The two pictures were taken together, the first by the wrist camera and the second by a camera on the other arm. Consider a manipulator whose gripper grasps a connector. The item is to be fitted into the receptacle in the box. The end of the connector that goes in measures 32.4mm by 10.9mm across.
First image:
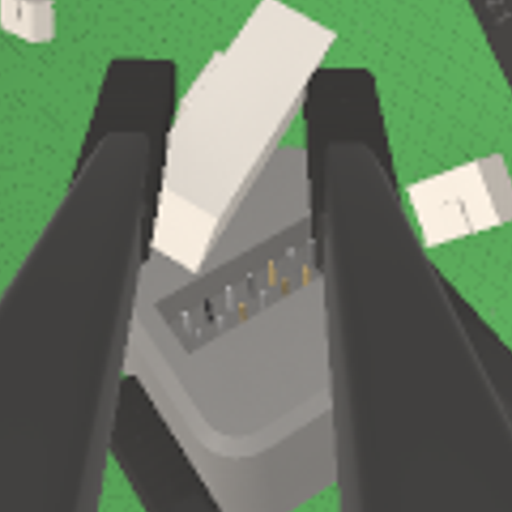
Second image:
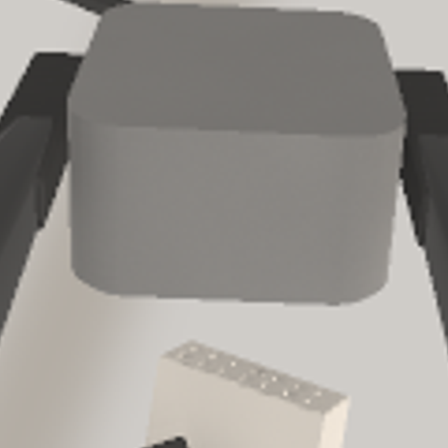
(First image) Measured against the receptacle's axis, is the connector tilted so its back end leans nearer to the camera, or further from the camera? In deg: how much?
nearer, 12.8°

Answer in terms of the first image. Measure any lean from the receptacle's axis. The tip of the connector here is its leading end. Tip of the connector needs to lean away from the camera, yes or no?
No

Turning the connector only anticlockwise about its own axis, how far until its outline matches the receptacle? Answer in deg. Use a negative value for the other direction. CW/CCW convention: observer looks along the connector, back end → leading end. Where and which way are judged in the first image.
-29.4

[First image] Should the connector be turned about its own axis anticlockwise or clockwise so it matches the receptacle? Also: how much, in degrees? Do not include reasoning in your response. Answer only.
clockwise, 29.4°

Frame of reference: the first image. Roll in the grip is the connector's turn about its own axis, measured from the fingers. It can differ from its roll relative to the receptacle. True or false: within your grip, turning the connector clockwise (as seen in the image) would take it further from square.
True

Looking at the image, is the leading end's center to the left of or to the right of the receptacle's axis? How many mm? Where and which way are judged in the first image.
left, 4 mm

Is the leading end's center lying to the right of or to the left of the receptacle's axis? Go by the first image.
left

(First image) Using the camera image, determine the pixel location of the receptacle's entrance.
(256, 279)

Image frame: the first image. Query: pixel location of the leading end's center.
(219, 166)

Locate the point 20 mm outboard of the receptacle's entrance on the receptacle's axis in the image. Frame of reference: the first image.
(248, 206)

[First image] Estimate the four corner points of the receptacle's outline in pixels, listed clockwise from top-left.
(153, 303), (318, 210), (356, 254), (188, 354)

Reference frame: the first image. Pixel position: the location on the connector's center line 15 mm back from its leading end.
(237, 116)

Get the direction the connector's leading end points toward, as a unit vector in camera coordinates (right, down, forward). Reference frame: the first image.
[-0.19, 0.55, 0.81]

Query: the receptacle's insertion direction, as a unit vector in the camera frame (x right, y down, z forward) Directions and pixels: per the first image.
[0.06, 0.71, 0.70]

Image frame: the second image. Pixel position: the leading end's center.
(253, 375)

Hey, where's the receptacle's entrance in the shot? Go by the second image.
(239, 218)

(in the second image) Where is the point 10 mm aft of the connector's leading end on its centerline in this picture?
(244, 429)

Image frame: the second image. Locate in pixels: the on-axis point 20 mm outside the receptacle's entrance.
(234, 320)

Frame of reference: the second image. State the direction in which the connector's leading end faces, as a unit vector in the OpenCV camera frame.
[0.16, -0.98, -0.09]

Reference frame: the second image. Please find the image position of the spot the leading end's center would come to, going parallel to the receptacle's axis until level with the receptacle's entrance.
(262, 217)

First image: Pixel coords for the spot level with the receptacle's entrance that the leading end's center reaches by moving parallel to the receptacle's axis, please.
(235, 288)

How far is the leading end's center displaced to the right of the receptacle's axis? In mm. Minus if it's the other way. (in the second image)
4

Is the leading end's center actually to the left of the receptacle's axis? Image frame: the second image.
no
